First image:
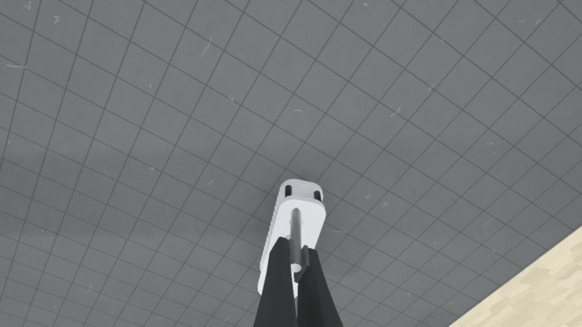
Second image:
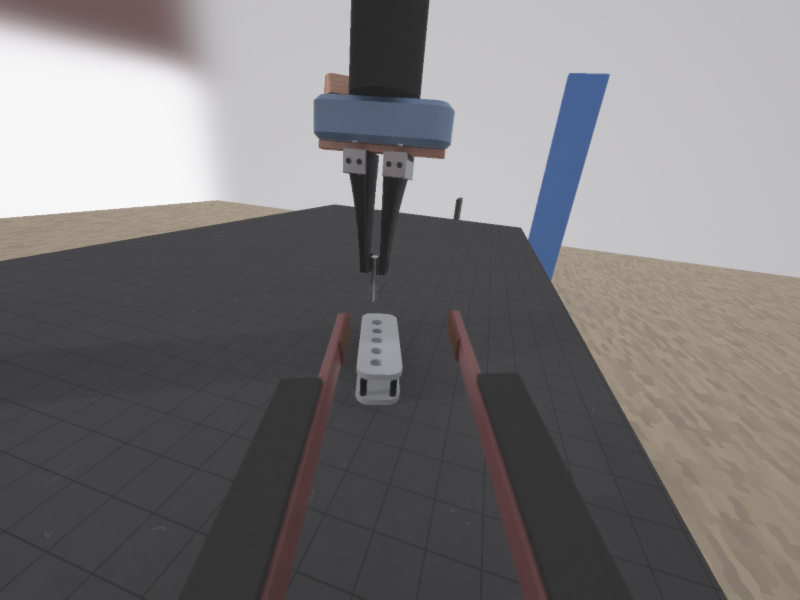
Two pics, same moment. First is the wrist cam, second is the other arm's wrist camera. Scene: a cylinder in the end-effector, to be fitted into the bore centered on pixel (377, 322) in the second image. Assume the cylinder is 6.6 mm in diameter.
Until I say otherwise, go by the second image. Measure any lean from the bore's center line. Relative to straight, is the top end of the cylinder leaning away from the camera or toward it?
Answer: It leans 6 degrees toward the camera.
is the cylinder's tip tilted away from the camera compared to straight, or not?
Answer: yes
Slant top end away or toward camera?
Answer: away
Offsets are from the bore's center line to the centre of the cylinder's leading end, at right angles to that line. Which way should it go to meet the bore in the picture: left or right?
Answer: Right
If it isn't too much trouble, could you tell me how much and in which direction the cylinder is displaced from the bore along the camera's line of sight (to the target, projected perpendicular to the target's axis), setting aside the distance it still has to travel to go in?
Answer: 19 mm away from the camera
